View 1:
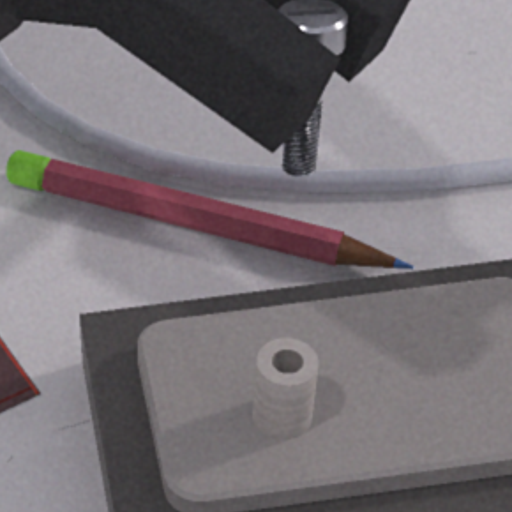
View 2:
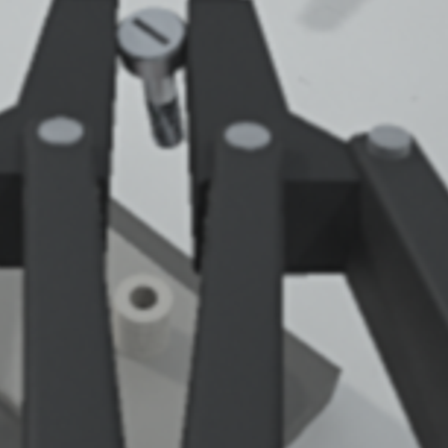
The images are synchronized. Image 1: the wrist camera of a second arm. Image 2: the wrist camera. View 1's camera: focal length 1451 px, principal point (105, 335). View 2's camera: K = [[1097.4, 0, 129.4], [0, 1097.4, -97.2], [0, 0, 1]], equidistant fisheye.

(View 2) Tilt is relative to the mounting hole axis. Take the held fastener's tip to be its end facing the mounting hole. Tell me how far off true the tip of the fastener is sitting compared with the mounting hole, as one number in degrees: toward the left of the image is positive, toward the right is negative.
-8°

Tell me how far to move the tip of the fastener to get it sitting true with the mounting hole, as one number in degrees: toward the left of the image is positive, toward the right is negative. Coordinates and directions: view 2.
8°

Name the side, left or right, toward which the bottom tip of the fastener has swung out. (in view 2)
right

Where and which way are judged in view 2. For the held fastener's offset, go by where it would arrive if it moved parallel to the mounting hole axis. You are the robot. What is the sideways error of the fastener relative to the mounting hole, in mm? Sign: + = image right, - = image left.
+2.6 mm

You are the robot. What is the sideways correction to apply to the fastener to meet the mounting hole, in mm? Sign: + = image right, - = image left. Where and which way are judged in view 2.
-2.6 mm

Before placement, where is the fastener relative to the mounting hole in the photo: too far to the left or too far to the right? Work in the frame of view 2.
It's too far to the right.

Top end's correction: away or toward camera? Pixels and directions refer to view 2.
away

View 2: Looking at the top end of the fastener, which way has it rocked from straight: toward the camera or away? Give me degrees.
Toward the camera, 5°

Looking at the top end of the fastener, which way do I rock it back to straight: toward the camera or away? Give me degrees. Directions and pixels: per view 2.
Away from the camera, 5°
